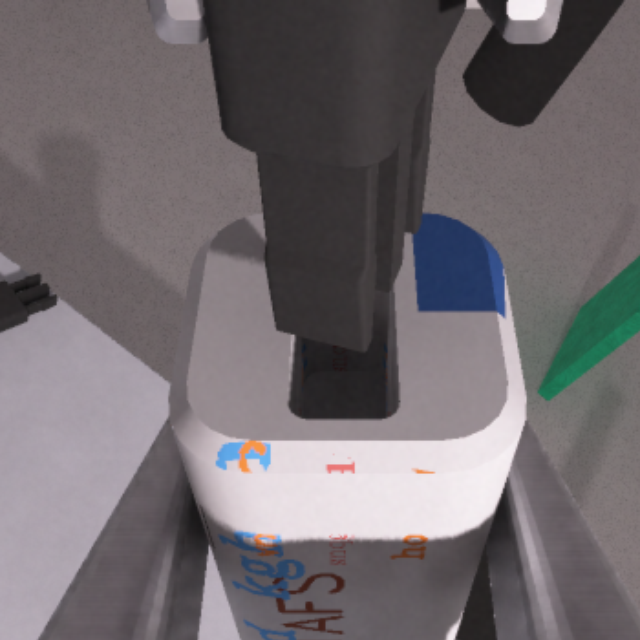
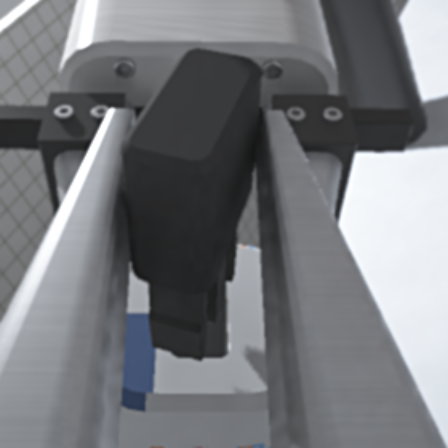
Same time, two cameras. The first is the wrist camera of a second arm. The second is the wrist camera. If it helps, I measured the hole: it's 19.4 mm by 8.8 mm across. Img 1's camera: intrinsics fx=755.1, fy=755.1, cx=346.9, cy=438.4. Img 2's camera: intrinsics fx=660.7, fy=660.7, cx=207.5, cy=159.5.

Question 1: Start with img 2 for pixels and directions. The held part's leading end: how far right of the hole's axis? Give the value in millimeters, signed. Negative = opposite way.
-0.7
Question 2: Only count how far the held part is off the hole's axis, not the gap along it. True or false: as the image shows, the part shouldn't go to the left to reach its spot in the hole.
True
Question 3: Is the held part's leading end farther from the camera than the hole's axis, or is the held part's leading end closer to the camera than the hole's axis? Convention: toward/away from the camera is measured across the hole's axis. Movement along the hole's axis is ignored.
closer
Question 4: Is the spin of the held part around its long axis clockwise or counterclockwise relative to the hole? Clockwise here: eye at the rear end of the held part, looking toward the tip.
clockwise
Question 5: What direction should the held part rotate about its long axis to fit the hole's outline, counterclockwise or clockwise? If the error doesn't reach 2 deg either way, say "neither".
counterclockwise
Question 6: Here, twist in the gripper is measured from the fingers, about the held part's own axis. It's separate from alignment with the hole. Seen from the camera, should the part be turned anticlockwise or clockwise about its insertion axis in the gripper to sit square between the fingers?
Anticlockwise
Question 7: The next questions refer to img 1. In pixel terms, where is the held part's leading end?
(352, 272)
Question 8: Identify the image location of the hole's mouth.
(344, 327)
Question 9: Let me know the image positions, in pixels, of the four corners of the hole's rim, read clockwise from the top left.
(296, 250), (392, 250), (400, 419), (286, 419)
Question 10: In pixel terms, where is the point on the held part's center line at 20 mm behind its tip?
(354, 28)
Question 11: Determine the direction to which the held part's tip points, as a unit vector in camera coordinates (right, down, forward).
[0.00, 0.58, 0.82]
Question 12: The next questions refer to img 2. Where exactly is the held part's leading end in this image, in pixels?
(195, 308)
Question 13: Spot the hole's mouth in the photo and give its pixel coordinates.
(199, 303)
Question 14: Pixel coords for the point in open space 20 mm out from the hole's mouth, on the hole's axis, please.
(201, 212)
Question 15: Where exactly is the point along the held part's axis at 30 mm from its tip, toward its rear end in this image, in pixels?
(196, 153)
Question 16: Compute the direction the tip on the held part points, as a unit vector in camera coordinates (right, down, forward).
[-0.02, 0.76, 0.65]
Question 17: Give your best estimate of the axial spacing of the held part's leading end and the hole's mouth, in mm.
3.1 mm
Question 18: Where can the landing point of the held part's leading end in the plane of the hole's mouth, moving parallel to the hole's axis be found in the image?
(195, 321)
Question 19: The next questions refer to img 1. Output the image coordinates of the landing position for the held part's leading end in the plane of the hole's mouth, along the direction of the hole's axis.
(352, 299)
